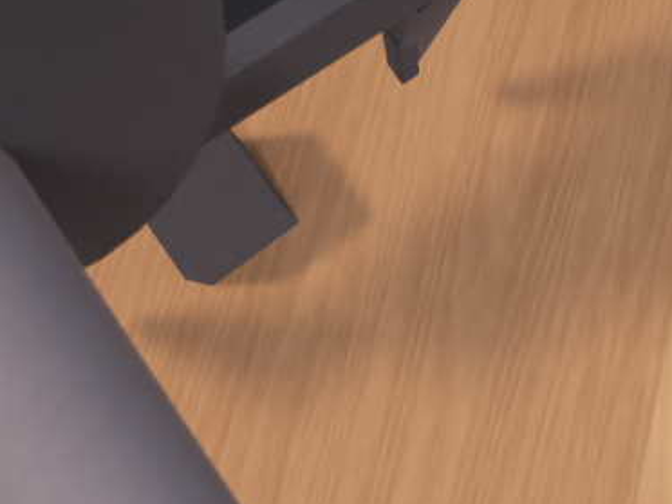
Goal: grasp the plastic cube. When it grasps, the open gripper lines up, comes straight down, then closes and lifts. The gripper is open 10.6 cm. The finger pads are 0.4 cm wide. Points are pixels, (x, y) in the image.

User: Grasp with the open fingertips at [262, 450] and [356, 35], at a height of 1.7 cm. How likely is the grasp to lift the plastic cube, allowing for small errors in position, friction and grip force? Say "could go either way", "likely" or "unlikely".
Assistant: unlikely
